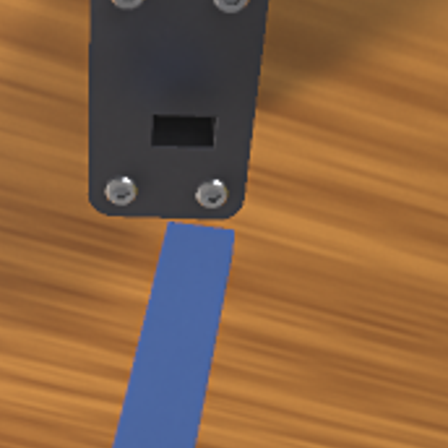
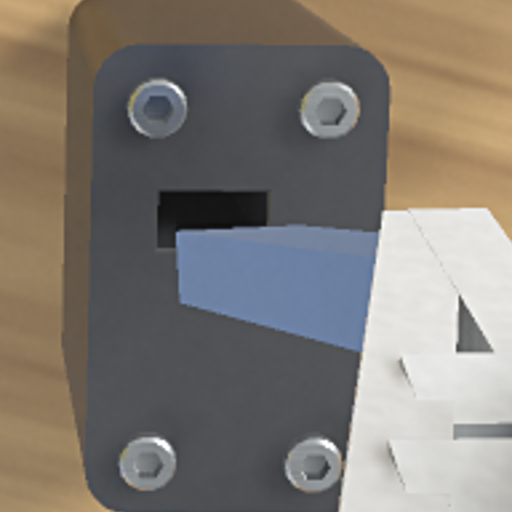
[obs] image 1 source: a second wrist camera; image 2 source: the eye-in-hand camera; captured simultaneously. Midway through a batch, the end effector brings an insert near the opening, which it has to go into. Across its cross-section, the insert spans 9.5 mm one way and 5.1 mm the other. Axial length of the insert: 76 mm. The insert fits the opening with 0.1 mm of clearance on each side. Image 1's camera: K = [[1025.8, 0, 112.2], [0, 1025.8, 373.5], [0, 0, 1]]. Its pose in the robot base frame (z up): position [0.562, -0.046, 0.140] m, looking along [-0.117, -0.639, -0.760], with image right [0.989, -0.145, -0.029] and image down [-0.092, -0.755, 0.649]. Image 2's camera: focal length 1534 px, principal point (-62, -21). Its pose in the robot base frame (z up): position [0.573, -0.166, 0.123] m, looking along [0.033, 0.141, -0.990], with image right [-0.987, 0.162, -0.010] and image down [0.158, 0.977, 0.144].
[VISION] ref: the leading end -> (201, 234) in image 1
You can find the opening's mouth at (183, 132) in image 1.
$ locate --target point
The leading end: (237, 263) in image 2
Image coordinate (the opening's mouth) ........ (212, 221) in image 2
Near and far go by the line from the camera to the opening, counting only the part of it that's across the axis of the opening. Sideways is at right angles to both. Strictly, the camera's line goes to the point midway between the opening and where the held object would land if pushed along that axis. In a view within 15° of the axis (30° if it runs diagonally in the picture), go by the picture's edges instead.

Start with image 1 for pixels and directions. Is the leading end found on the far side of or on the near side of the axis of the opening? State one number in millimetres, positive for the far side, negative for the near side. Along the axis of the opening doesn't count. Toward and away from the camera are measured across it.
4.2
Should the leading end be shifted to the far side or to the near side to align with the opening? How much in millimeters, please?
4.2 mm to the near side
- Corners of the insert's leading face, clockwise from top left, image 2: (181, 239), (288, 234), (292, 286), (184, 292)
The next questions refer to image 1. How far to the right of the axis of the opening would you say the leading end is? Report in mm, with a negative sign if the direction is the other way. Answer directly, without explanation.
1.7
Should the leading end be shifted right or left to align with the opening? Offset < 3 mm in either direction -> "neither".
neither
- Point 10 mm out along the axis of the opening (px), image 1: (185, 163)
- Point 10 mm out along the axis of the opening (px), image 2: (233, 257)
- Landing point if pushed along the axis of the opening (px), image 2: (189, 176)
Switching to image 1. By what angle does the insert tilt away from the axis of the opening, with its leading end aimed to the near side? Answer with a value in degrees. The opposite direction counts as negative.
14.0
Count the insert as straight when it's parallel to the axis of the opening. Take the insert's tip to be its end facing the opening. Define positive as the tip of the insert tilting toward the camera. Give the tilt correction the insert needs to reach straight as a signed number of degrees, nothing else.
-14.0
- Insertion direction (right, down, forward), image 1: [0.03, -0.65, 0.76]
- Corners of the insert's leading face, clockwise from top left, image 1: (173, 221), (230, 229), (229, 247), (172, 239)
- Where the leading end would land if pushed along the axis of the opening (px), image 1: (196, 155)
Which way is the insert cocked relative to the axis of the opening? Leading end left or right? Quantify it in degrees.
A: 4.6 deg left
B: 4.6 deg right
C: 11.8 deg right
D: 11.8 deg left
C
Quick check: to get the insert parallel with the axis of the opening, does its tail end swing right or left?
Right
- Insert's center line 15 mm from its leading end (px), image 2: (322, 277)
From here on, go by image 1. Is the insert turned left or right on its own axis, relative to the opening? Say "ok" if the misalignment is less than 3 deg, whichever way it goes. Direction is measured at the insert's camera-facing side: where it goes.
ok
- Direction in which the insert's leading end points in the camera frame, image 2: [-0.17, 0.12, 0.98]
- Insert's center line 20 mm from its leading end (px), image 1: (177, 345)
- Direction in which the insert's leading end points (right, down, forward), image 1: [0.21, -0.81, 0.55]
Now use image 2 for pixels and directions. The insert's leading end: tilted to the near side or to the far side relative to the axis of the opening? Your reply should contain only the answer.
Far side
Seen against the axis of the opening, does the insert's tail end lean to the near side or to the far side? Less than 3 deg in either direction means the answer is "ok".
Near side
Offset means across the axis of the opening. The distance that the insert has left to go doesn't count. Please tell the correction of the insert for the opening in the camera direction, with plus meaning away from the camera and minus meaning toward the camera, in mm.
+4.6 mm
